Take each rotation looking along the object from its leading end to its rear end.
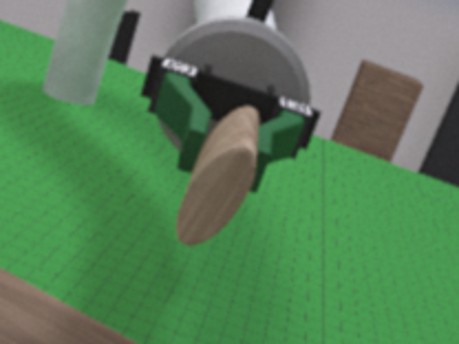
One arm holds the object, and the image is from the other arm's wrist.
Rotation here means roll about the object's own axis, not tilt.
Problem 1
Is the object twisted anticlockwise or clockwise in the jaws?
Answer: clockwise
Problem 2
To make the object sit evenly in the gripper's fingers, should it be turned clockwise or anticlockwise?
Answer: anticlockwise
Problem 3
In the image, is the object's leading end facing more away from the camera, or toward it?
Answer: toward
